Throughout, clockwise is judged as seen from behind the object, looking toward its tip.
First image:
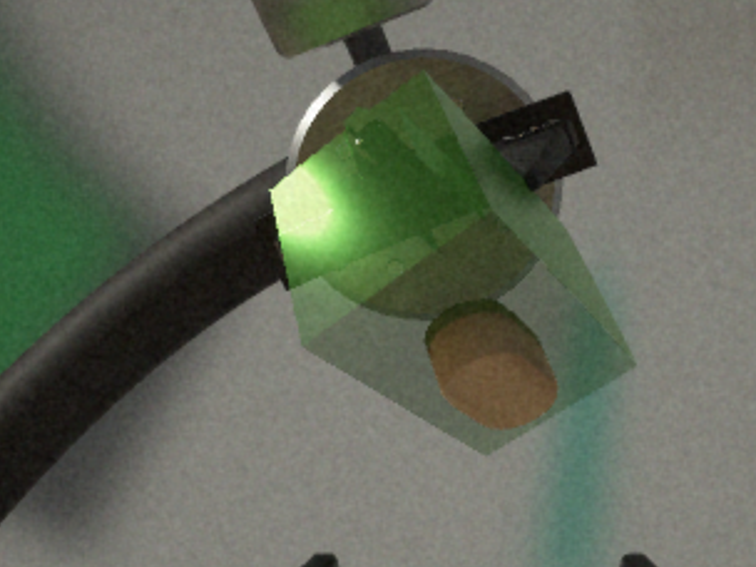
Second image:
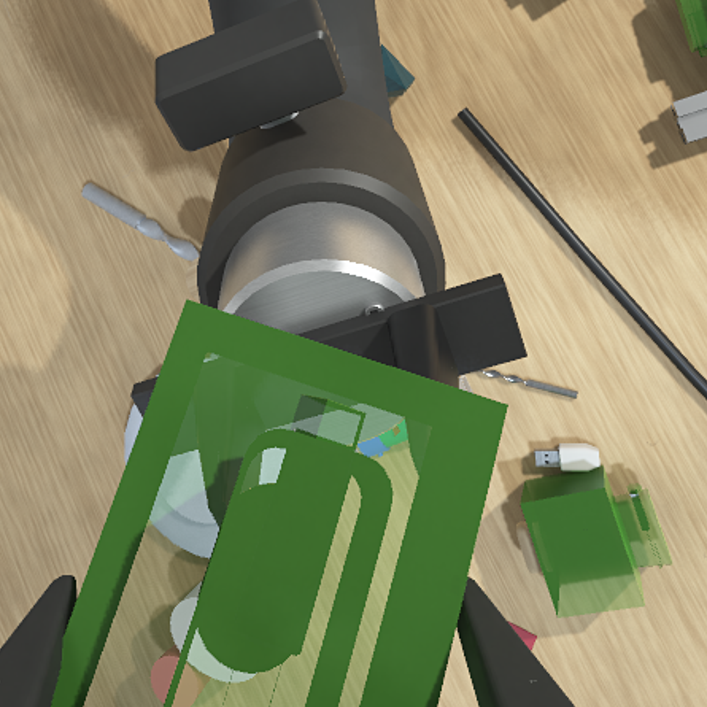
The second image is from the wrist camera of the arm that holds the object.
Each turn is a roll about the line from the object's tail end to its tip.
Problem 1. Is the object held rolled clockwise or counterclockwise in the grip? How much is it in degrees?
18° clockwise
